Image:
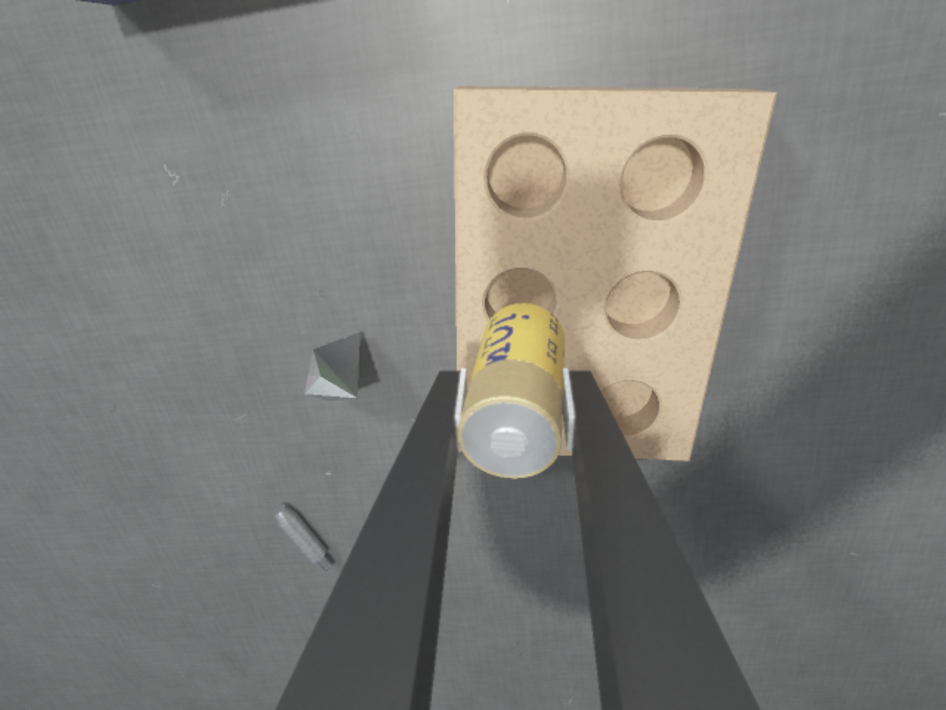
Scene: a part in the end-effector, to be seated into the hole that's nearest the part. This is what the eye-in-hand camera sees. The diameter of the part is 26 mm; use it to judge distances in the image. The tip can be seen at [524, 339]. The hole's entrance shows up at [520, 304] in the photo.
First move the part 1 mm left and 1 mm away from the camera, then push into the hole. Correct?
Not yet. Tilt the part's back end 6° right and 4° towards the camera, pivoting on its tip. Then make that move, and slide it straight in.
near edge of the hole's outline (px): [518, 270]
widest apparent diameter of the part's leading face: 81 px
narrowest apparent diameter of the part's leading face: 69 px
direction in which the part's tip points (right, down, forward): [0.15, -0.54, 0.83]
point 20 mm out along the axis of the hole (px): [521, 327]
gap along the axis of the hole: 31 mm
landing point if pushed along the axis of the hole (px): [522, 302]
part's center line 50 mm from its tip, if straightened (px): [528, 429]
